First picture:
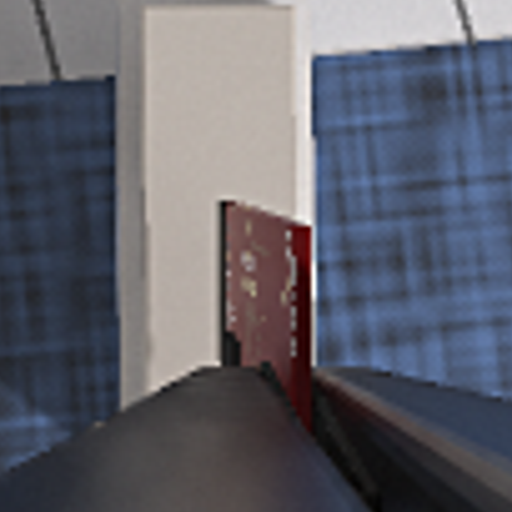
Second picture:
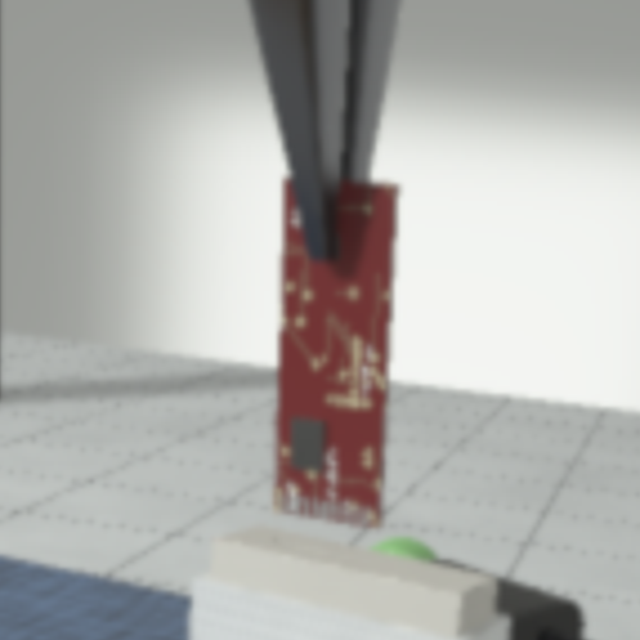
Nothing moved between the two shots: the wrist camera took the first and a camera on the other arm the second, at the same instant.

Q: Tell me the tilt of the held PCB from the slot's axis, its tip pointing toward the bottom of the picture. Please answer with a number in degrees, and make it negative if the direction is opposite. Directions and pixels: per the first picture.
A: -2
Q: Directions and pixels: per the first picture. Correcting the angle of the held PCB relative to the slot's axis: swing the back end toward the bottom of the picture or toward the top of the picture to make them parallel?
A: up
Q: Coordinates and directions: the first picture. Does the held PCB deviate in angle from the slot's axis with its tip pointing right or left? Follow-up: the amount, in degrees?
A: 0°
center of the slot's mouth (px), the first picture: (228, 313)
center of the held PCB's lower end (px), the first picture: (232, 316)
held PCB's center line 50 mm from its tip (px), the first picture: (279, 372)
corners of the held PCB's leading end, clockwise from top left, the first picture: (224, 202), (239, 202), (240, 430), (226, 430)
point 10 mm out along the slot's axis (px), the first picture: (235, 317)
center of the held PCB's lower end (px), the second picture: (326, 520)
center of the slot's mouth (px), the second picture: (324, 551)
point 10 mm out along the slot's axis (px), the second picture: (327, 504)
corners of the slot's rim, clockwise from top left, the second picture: (269, 541), (274, 539), (380, 563), (375, 565)
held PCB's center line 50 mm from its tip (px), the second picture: (337, 267)
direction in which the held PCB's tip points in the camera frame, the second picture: [-0.06, 0.95, 0.32]
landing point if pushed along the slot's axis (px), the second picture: (324, 551)
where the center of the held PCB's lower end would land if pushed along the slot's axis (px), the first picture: (228, 313)
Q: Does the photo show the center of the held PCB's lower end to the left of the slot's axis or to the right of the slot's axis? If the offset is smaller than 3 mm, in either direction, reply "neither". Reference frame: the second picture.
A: neither
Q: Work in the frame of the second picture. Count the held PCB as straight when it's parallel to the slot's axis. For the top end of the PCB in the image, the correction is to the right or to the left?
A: right
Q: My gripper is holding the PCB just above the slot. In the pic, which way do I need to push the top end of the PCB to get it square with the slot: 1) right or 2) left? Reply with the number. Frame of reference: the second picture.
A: 1
